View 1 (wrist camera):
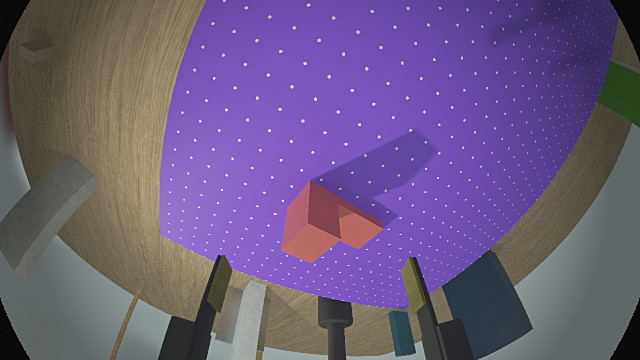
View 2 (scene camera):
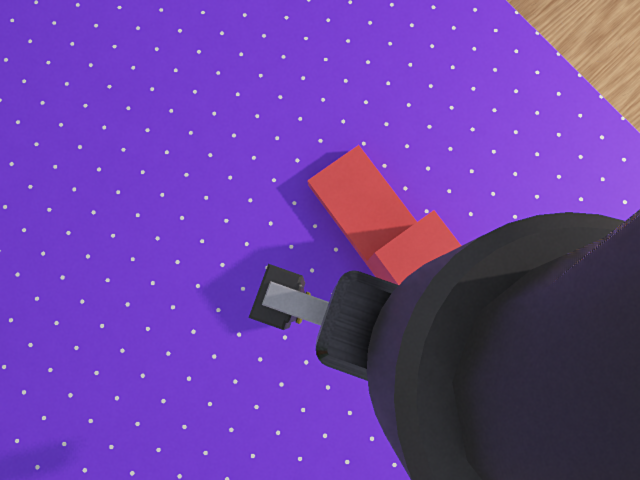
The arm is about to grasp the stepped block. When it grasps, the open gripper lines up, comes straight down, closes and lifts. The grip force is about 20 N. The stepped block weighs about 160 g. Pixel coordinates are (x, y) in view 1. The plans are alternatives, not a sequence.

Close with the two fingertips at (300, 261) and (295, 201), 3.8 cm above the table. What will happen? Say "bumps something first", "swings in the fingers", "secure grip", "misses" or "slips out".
slips out

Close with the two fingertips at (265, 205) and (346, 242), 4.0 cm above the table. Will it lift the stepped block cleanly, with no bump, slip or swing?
Yes.

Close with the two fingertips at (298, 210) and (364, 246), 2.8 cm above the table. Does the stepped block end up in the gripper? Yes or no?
No

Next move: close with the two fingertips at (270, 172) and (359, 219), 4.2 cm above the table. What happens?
The fingers miss it, and close on air.

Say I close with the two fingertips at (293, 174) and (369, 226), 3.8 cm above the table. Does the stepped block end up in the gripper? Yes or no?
No
